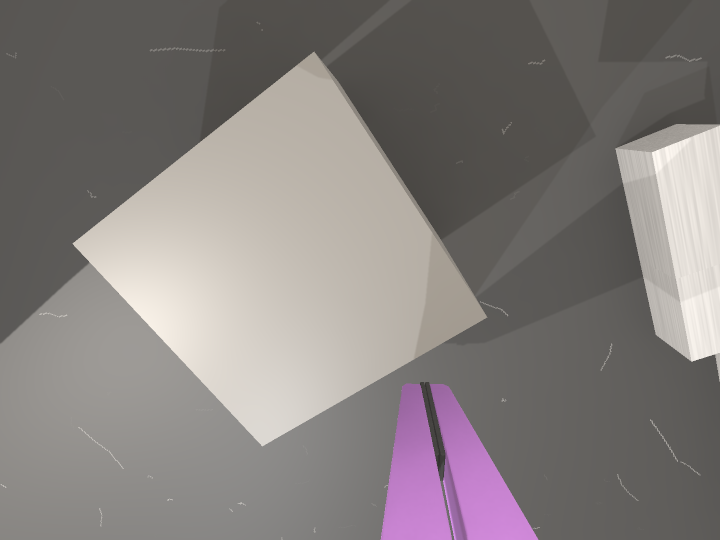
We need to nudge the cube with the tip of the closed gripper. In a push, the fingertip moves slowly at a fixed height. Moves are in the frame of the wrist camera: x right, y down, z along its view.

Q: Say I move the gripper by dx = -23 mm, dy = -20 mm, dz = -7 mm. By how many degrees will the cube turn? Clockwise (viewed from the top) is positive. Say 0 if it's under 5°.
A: 22

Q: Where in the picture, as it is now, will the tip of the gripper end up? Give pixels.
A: [317, 304]

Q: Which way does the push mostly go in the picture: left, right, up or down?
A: left

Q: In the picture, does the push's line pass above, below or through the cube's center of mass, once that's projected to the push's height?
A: Below it
